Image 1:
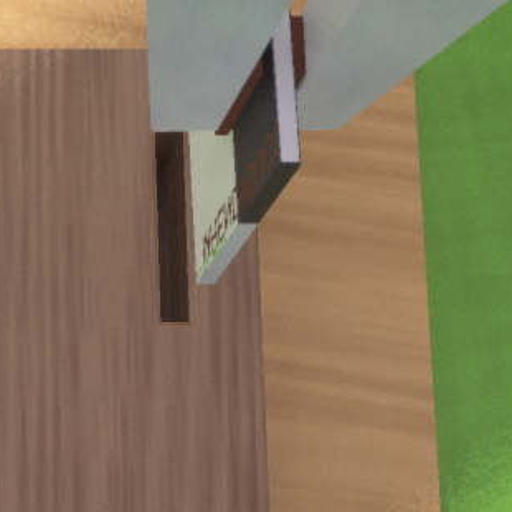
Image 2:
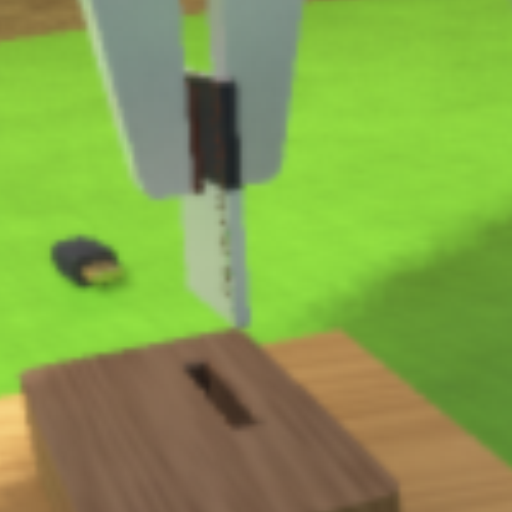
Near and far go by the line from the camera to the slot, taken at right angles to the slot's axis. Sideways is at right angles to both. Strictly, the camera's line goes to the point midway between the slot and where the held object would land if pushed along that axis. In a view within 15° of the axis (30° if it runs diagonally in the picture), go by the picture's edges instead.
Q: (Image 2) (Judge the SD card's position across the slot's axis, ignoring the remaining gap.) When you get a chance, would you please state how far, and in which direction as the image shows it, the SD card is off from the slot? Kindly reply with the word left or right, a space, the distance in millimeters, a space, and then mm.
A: right 1 mm

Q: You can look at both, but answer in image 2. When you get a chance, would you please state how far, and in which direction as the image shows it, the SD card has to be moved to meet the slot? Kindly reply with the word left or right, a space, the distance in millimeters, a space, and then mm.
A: left 1 mm

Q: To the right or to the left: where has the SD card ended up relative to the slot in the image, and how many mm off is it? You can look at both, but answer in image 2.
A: To the right, 1 mm

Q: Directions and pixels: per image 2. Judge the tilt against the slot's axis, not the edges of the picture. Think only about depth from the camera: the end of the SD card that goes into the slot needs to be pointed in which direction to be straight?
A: Away from the camera

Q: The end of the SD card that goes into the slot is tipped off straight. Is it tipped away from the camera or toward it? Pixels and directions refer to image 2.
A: toward
